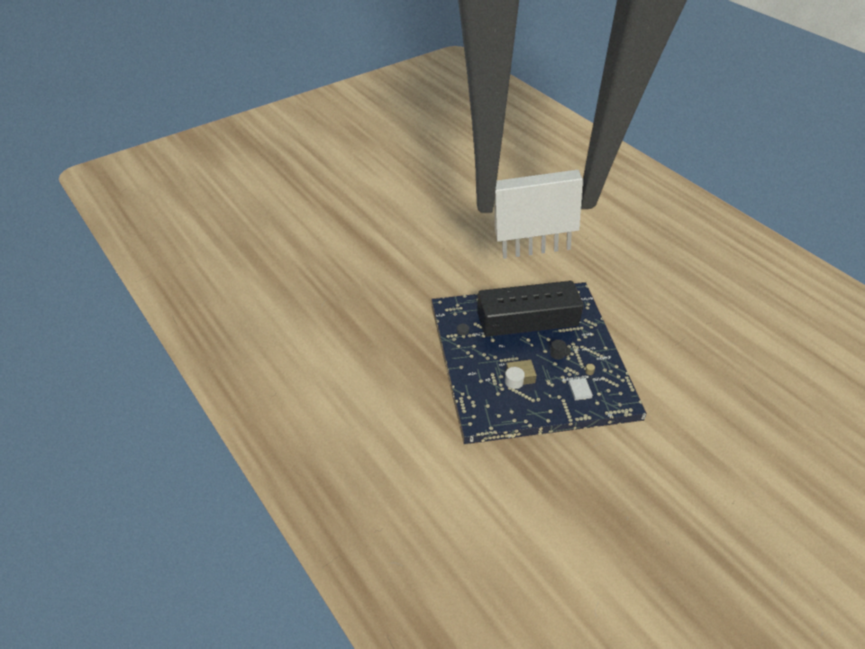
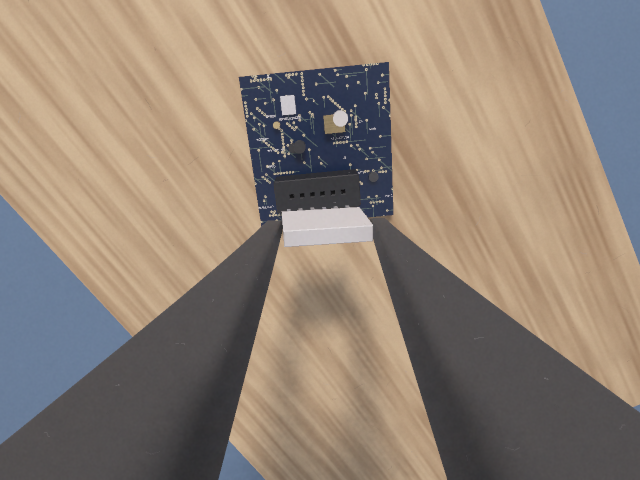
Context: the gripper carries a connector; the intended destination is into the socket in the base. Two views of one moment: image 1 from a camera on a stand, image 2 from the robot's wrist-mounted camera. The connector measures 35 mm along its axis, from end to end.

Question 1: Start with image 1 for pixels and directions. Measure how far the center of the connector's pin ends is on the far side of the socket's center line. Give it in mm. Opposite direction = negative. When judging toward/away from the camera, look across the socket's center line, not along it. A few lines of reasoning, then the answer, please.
Image 1: leading end at (536, 252), socket at (530, 297)
Image 2: leading end at (318, 208), socket at (317, 194)
Let g be the gap along the axis, d the offset away from image 1's camera, and s the offset to the right in image 1
s ≈ 0.0 mm
In image 1 it looks 17.7 mm out along the axis: 0.74 g + 0.68 d = 17.7
In image 2 it looks 6.3 mm out along the axis: 0.26 g + 0.93 d - 0.27 s = 6.3
Solving: g = 23.8 mm, d = 0.1 mm
Final answer: 0.1
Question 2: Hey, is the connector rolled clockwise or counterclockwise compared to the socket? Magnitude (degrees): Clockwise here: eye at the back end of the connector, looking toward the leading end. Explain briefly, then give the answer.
Across its leading end, its midline runs from (502, 257) to (570, 248)
Matched to the socket, that would run from (503, 259) to (569, 246)
So it's rolled about 4° clockwise
Final answer: clockwise, 4°
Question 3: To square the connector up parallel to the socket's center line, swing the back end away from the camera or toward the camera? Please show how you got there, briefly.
Leading end at (536, 252)
30 mm back along its center line: (537, 191)
If it were straight, that would be at (545, 189)
The difference has a component of 2.1 px toward the camera
At about 1.57 px/mm, that's 2.1 / 1.57 = 1.3 mm
Its back end leans asin(1.3 / 30) = 2° that way, so its leading end points away from the camera
Final answer: away
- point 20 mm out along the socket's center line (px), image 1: (535, 260)
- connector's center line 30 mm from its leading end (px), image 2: (327, 231)
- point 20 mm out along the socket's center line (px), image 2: (317, 206)
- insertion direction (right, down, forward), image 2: [-0.01, -0.34, 0.94]
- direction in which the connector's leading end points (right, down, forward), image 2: [-0.11, -0.32, 0.94]
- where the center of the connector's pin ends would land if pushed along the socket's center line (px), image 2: (317, 194)
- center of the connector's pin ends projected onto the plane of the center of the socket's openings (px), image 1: (530, 297)
